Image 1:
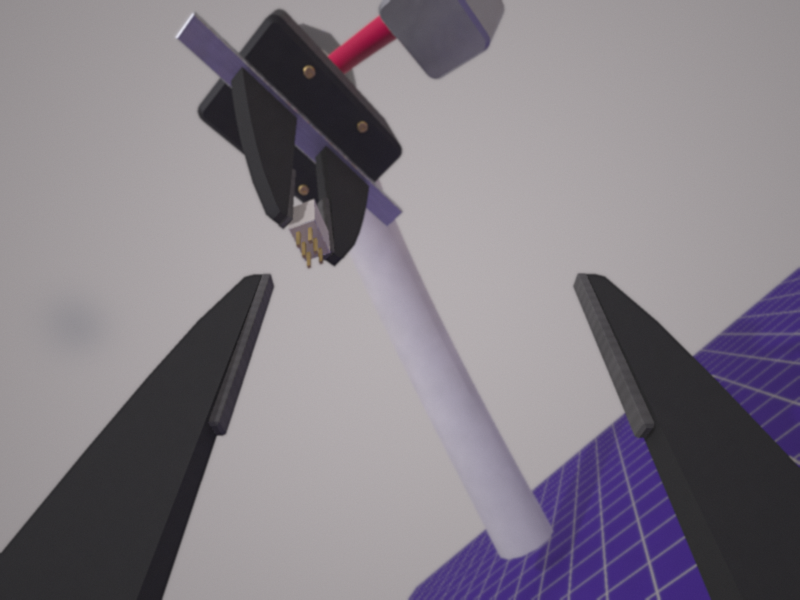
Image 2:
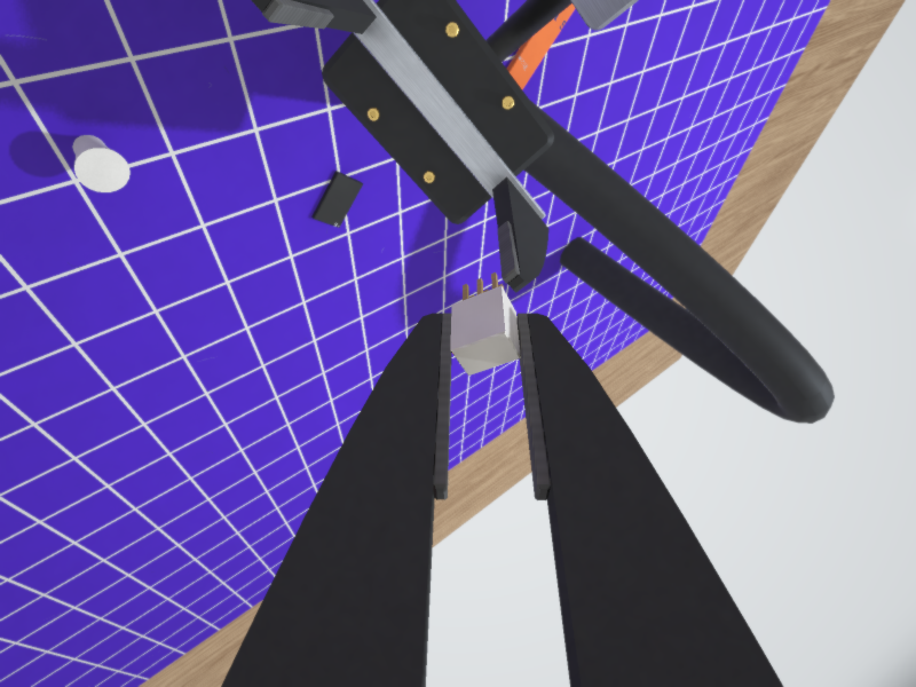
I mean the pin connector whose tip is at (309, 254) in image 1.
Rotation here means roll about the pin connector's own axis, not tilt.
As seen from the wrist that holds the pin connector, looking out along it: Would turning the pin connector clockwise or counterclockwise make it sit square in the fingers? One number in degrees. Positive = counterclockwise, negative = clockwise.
-26

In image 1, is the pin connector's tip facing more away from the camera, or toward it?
Toward

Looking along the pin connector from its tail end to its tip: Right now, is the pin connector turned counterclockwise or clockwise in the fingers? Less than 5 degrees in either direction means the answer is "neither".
Counterclockwise
